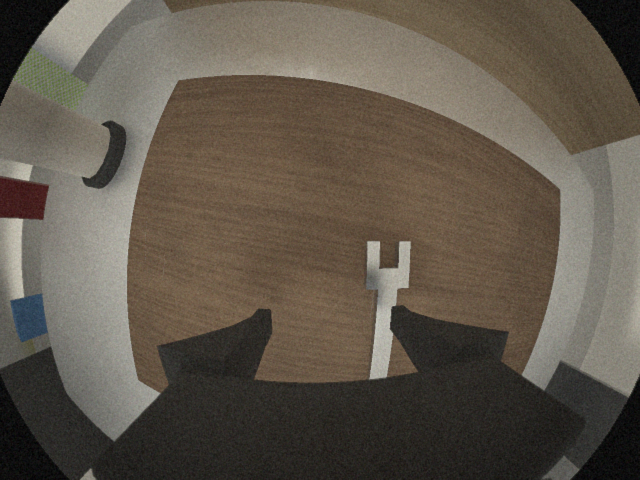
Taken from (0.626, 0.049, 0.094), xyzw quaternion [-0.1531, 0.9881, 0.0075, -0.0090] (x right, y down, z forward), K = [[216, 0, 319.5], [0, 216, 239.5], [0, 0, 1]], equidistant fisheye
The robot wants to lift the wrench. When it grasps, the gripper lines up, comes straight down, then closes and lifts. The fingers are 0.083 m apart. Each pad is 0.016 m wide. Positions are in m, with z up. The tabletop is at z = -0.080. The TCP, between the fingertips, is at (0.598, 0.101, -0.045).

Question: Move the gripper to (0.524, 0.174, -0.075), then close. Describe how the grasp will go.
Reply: It's held firmly, and lifts cleanly.

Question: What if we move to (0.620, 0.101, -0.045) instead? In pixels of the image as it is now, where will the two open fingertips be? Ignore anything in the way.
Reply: (243, 311) and (362, 311)

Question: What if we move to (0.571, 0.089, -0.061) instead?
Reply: (314, 310) and (417, 304)

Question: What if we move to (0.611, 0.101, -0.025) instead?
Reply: (246, 326) and (382, 325)

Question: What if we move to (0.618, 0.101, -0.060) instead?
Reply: (251, 305) and (361, 305)

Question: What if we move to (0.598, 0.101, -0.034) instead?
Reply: (268, 327) and (395, 323)
